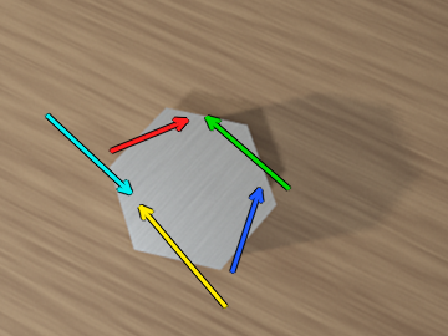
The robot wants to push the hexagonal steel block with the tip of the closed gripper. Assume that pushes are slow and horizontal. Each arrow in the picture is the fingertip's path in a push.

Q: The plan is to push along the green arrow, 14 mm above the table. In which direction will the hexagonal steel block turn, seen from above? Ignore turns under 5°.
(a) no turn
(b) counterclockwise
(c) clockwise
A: b
